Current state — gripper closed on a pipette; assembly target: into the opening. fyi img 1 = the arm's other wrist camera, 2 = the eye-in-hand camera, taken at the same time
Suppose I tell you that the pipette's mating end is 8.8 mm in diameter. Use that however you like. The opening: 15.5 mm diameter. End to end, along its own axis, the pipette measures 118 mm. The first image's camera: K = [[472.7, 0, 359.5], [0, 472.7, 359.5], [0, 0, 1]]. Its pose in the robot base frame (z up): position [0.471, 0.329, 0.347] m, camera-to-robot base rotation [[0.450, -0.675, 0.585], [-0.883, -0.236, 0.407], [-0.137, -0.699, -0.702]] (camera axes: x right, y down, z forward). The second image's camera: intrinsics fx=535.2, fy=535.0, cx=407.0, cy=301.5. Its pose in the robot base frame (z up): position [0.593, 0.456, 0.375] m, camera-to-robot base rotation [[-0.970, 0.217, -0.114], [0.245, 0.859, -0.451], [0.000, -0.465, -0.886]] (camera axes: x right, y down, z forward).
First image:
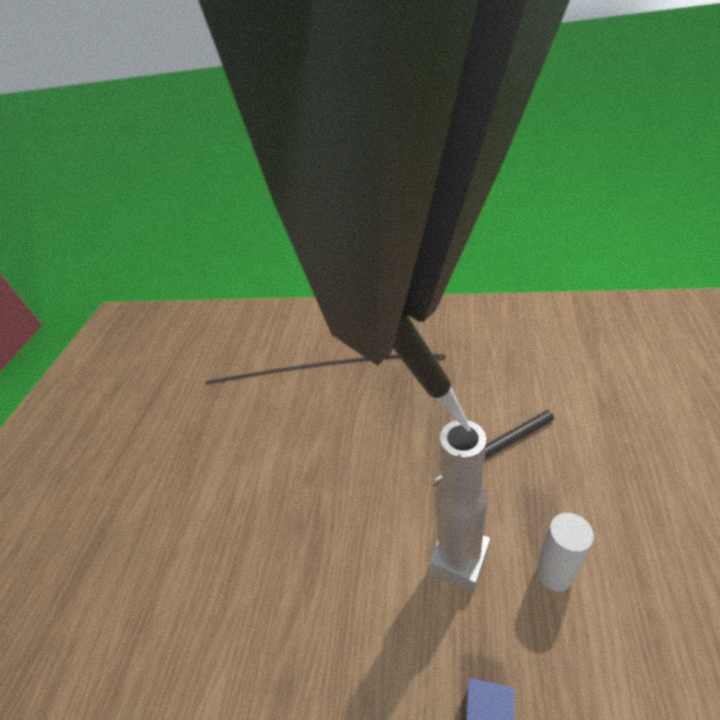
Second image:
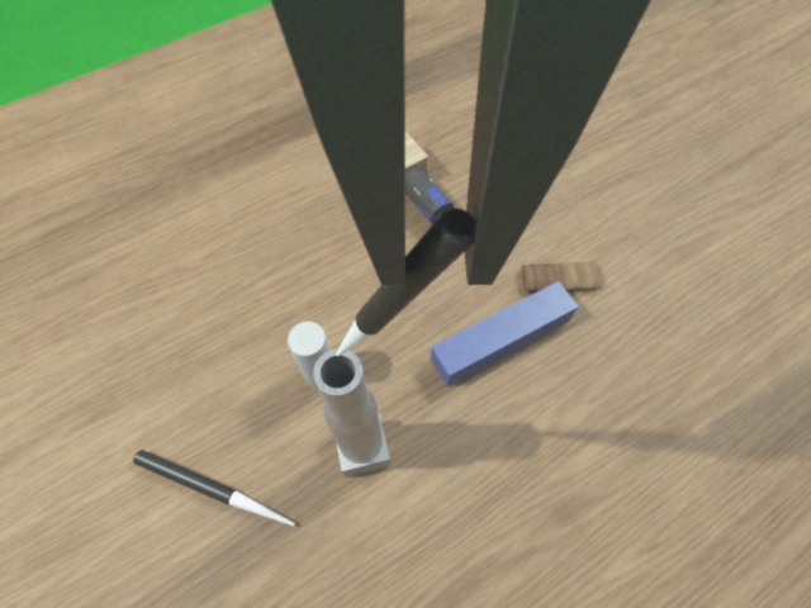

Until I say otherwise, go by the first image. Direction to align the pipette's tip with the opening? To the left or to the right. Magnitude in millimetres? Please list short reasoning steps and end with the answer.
Lower end at (468, 429), opening at (462, 437)
Gap along the axis ≈ 10.9 mm
Pushed straight in, it lands at (468, 443)
Its miss has a component of 5.7 px to the right
Scale that way ≈ 2.13 px/mm
Offset = 5.7 / 2.13 = 2.7 mm
Final answer: 2.7 mm left
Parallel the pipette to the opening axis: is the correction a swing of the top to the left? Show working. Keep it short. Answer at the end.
Lower end at (468, 429)
50 mm back along its center line: (434, 381)
If it were straight, that would be at (472, 353)
The difference has a component of 35.8 px to the left
At about 2.64 px/mm, that's 35.8 / 2.64 = 13.6 mm
Its top leans asin(13.6 / 50) = 16° that way, so its lower end points to the right
Final answer: No
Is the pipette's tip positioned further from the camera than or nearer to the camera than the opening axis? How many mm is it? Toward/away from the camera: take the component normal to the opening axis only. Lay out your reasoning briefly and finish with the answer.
The first image: lower end at (468, 429), opening at (462, 437)
The second image: lower end at (338, 354), opening at (337, 371)
Let g be the gap along the axis, d the offset away from the first image's camera, and s the offset to the right in the first image
s ≈ 2.7 mm
In the first image it looks 4.0 mm out along the axis: 0.58 g + 0.82 d - 0.01 s = 4.0
In the second image it looks 2.3 mm across the axis (right is positive): -0.98 d - 0.18 s = 2.3
Solving: g = 11.0 mm, d = -2.8 mm
Final answer: 2.8 mm nearer
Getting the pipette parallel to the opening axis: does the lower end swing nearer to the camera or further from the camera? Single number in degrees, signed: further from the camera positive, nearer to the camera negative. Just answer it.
-15
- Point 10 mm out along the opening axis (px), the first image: (463, 425)
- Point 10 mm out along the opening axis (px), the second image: (335, 363)
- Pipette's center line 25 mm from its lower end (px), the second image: (353, 337)
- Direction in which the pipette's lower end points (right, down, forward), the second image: [-0.35, 0.34, 0.87]
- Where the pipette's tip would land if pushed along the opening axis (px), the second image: (340, 363)
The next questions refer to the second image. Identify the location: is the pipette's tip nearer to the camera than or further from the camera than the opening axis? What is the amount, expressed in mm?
3.2 mm further
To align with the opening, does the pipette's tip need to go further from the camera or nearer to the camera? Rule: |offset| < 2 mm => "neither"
Nearer
